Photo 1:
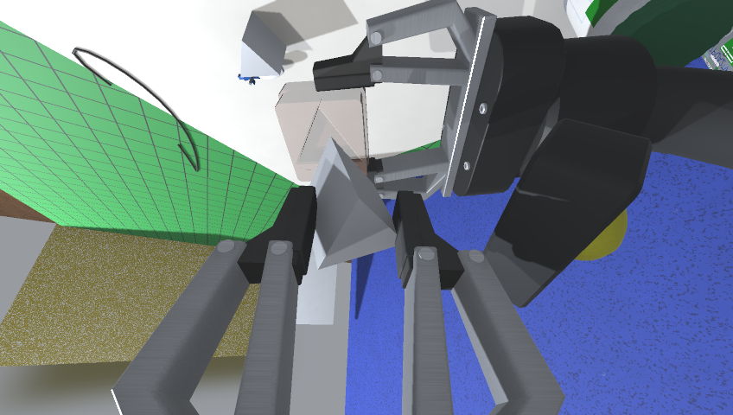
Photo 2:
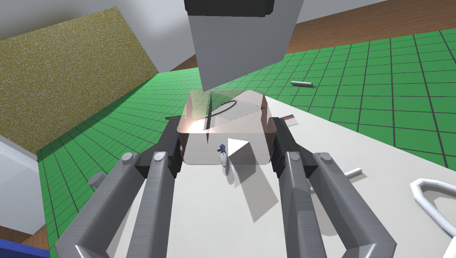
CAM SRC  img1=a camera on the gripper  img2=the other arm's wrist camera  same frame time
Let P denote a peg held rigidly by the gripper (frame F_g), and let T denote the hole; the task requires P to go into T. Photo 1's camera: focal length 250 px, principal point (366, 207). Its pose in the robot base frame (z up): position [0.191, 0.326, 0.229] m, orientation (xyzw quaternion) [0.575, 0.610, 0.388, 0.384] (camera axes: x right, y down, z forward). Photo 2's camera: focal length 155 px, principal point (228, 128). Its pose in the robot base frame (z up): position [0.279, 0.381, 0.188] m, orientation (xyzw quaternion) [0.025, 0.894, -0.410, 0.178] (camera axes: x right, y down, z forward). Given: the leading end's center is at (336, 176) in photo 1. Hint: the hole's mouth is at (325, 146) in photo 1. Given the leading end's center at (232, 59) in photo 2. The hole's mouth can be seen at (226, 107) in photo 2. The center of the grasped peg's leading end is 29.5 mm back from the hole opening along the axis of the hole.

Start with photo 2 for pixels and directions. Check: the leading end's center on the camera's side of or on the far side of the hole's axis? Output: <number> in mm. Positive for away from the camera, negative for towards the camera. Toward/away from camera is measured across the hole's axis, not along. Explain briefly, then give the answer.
Photo 2: leading end at (232, 59), hole at (226, 107)
Photo 1: leading end at (336, 176), hole at (325, 146)
Let g be the gap along the axis, d the offset away from photo 2's camera, and s the offset to the right in photo 2
s ≈ 2.5 mm
In photo 2 it looks 19.4 mm out along the axis: 0.83 g + 0.56 d - 0.01 s = 19.4
In photo 1 it looks 7.6 mm across the axis (right is positive): -0.94 d - 0.33 s = 7.6
Solving: g = 29.5 mm, d = -9.0 mm
=> -9.0
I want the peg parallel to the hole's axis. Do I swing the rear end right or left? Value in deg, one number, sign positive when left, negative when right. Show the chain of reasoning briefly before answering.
Leading end at (232, 59)
10 mm back along its center line: (233, 34)
If it were straight, that would be at (233, 31)
The difference has a component of 0.0 px left
At about 2.79 px/mm, that's 0.0 / 2.79 = 0.0 mm
Its rear end leans asin(0.0 / 10) = 0° that way
=> 0
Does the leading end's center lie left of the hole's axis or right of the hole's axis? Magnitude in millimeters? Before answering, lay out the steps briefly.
Leading end at (232, 59), hole at (226, 107)
Gap along the axis ≈ 29.5 mm
Pushed straight in, it lands at (231, 117)
Its miss has a component of 4.4 px right
Scale that way ≈ 1.8 px/mm
Offset = 4.4 / 1.8 = 2.4 mm
=> 2.4 mm right
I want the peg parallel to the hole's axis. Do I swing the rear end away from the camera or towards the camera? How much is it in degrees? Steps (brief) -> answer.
Leading end at (232, 59)
10 mm back along its center line: (233, 34)
If it were straight, that would be at (233, 31)
The difference has a component of 1.8 px towards the camera
At about 0.57 px/mm, that's 1.8 / 0.57 = 3.2 mm
Its rear end leans asin(3.2 / 10) = 19° that way, so its leading end points away from the camera
=> 19° away
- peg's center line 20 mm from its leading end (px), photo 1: (348, 205)
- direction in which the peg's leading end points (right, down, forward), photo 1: [-0.32, -0.68, 0.67]
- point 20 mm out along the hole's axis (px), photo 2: (226, 73)
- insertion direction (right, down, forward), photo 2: [0.00, 0.75, 0.67]
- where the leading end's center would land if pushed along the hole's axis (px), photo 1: (341, 141)
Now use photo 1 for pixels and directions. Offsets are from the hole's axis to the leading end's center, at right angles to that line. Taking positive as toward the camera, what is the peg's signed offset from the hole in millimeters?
+4.9 mm
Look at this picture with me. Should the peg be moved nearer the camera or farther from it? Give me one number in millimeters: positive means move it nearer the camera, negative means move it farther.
-4.9 mm
